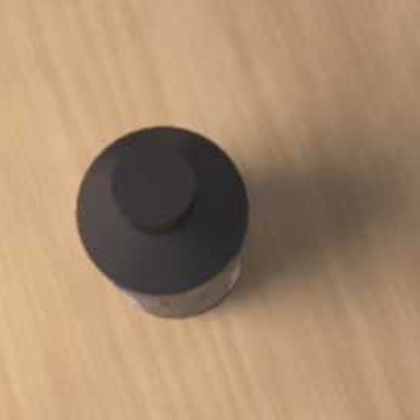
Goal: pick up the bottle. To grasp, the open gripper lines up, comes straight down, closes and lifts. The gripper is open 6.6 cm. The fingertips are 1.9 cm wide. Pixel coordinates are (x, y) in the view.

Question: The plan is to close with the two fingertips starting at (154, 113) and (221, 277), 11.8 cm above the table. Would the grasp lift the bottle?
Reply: Yes
